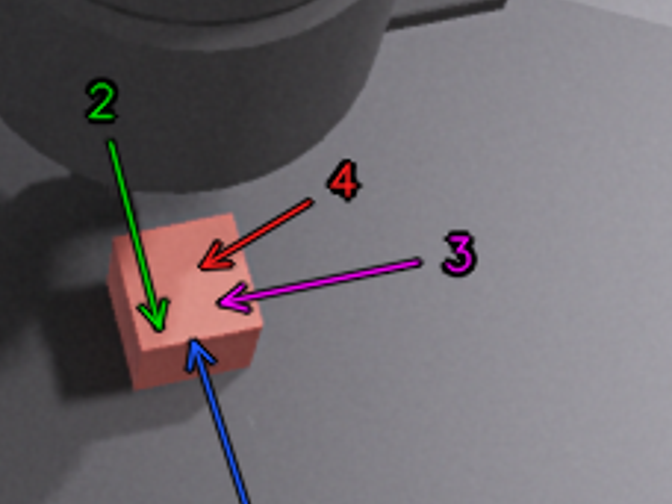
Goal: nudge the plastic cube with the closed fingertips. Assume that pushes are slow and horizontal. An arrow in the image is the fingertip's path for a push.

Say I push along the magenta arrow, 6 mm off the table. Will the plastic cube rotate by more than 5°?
No
